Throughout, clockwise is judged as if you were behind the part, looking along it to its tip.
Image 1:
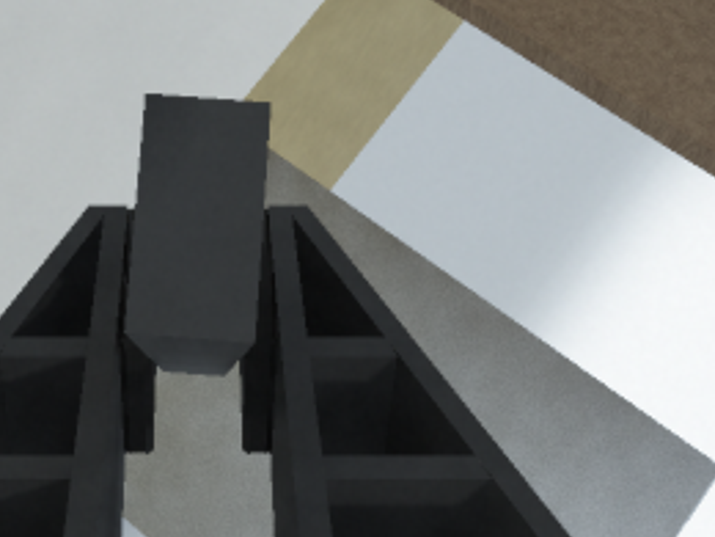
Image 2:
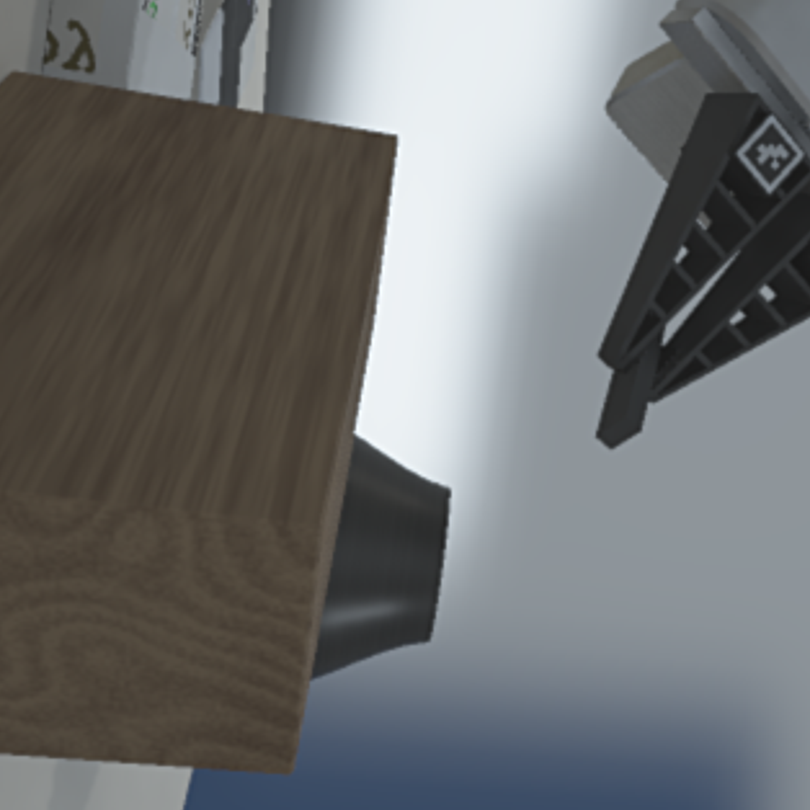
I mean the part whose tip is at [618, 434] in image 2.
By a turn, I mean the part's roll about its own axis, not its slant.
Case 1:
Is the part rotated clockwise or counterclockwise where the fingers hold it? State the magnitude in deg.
4° clockwise

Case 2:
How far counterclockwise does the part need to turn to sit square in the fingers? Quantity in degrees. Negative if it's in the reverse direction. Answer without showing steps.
4
